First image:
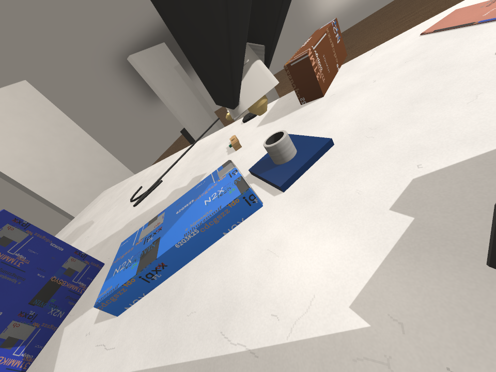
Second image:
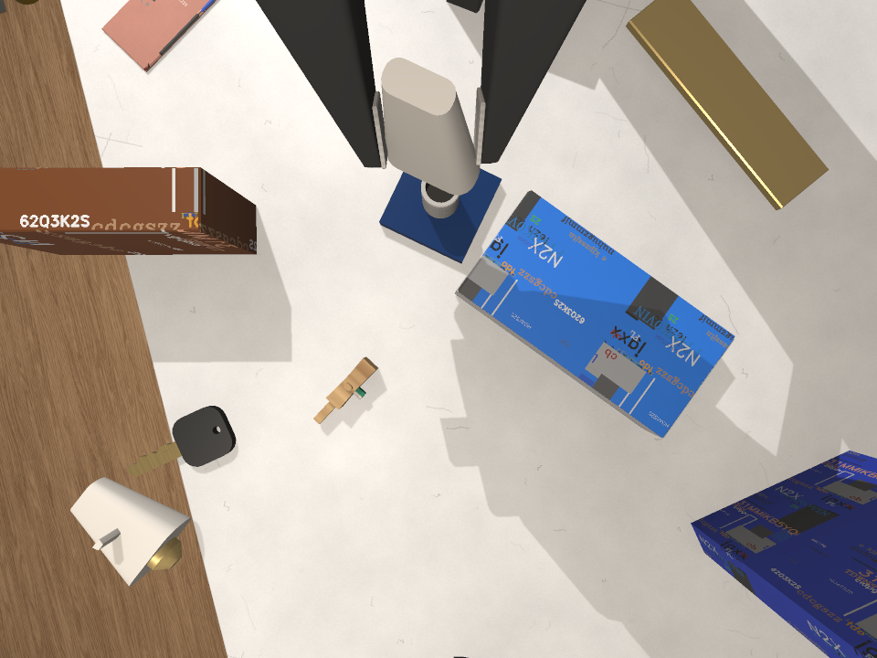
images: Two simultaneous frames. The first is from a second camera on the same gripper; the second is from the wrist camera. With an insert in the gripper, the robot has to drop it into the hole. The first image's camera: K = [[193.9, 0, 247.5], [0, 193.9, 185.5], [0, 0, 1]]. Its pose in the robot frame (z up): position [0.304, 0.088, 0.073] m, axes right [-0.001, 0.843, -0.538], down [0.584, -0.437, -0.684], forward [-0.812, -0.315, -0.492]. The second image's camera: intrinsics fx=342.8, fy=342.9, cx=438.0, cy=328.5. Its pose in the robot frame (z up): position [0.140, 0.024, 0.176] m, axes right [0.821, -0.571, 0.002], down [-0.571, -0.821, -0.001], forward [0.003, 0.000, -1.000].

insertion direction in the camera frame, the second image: [0.00, 0.00, 1.00]
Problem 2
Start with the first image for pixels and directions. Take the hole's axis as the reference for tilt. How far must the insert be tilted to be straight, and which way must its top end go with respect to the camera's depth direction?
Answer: 7 degrees, top end toward the camera
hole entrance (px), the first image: x=274, y=138
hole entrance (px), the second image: x=440, y=187
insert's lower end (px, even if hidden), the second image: x=434, y=168
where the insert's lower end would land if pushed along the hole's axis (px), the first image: x=276, y=135
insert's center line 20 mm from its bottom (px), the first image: x=245, y=84
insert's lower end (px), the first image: x=263, y=113
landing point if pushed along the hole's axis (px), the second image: x=434, y=186
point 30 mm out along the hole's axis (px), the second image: x=441, y=153
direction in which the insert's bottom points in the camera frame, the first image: [0.57, 0.72, 0.38]
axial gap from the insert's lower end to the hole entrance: 1.79 cm
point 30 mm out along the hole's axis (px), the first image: x=251, y=98
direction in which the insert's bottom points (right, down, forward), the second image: [0.06, -0.10, 0.99]
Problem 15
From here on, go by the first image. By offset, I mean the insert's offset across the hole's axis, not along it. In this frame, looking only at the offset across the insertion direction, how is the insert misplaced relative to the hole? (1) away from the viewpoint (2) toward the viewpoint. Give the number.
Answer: 1
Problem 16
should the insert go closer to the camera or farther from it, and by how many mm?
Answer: closer to the camera, 2.0 mm
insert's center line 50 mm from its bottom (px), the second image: x=420, y=96
